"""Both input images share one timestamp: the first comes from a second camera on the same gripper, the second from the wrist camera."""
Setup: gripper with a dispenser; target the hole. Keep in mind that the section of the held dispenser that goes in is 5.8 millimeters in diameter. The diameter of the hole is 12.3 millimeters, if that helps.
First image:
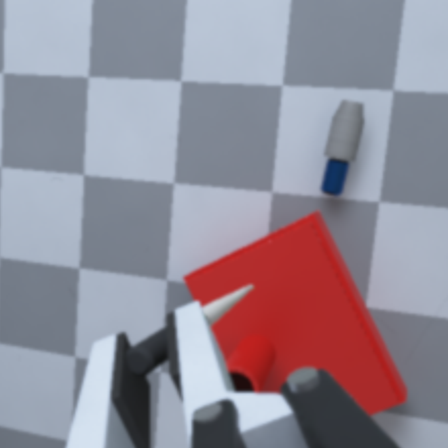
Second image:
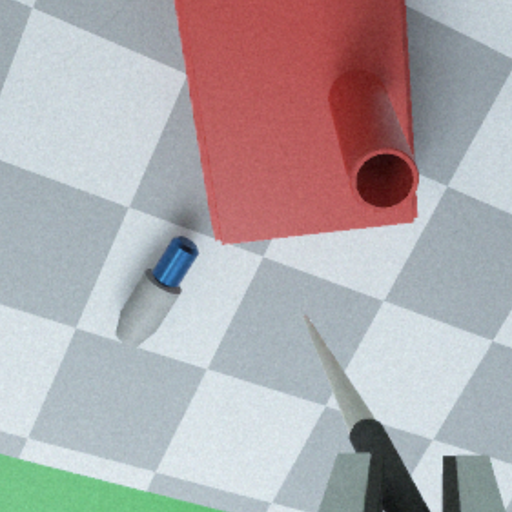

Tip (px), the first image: [251, 286]
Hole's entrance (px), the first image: [234, 390]
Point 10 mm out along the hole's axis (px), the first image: [230, 399]
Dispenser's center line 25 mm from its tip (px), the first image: [224, 304]
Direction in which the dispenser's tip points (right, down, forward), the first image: [0.42, -0.19, 0.89]
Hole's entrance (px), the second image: [384, 180]
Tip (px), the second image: [305, 317]
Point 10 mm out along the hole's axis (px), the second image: [390, 199]
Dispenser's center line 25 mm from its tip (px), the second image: [336, 375]
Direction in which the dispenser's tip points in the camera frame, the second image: [-0.31, -0.49, 0.82]
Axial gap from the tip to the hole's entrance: 5 mm
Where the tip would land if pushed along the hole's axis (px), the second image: [303, 305]
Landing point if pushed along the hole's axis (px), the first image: [253, 284]
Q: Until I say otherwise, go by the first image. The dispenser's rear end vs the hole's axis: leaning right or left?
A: Left
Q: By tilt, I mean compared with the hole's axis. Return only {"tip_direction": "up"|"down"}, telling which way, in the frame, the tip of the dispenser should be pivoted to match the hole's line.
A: {"tip_direction": "down"}
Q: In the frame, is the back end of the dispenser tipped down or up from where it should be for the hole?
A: down
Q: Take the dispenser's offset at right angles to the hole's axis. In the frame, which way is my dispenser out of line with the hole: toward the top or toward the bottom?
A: top
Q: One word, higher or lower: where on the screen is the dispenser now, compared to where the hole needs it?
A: higher
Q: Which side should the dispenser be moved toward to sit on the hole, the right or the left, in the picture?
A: left
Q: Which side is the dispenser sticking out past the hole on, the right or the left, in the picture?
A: right
